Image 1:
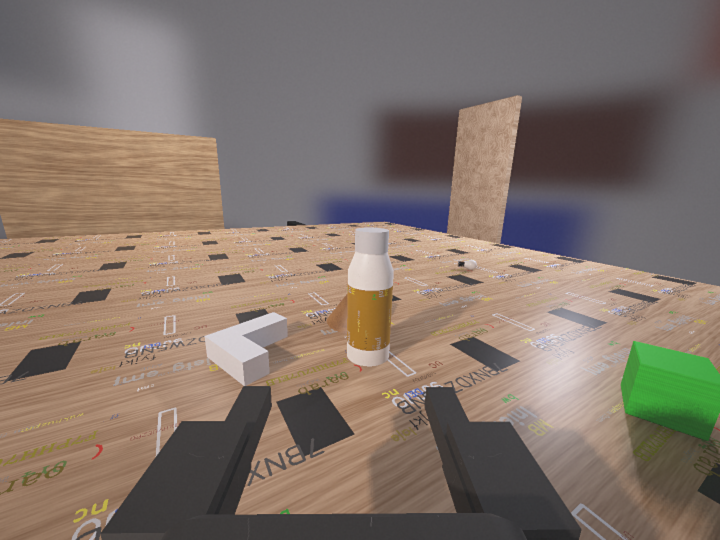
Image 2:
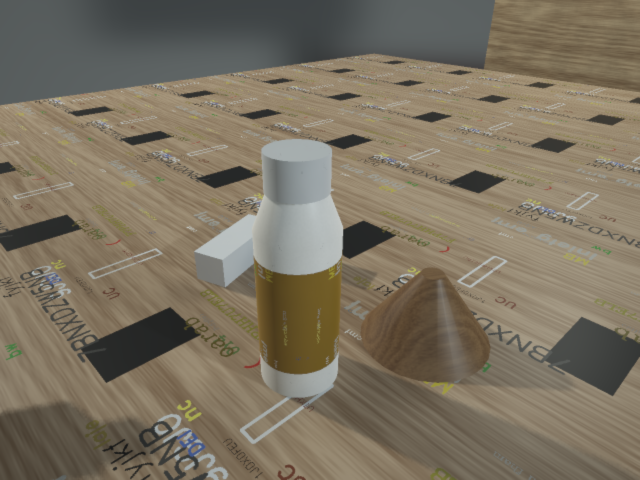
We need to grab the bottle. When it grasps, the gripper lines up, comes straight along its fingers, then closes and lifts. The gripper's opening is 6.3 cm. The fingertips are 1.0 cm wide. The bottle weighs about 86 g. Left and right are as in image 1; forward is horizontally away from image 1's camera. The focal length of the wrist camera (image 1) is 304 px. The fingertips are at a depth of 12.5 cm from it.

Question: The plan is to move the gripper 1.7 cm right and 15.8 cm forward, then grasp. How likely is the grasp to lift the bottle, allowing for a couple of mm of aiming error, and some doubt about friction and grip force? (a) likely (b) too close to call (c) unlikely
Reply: a

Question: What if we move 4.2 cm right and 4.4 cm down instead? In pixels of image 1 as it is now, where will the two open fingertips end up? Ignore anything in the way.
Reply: (370, 482) and (508, 481)

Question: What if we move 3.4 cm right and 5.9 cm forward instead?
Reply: (356, 330) and (461, 332)
